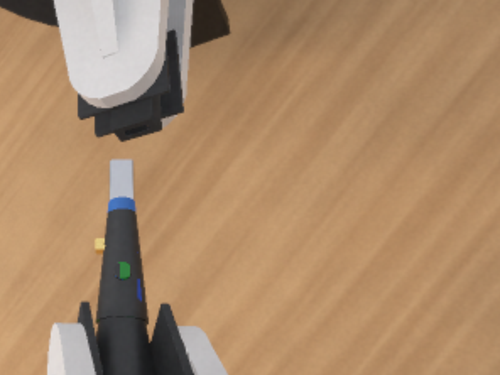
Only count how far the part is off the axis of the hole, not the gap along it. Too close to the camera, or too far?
Too close.
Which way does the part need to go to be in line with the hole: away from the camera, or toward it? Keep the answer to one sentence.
It needs to go away from the camera.
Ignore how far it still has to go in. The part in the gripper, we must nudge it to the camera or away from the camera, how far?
Away from the camera, 6 mm.
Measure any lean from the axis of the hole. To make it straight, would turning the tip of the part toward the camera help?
No
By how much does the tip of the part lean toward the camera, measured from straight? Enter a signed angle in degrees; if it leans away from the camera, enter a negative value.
3°
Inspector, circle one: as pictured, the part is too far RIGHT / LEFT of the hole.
Left
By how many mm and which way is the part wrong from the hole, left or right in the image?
3 mm left
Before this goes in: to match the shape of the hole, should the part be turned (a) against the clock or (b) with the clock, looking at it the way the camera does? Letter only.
a
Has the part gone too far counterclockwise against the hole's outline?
No
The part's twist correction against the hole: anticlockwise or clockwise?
The twist correction is anticlockwise.
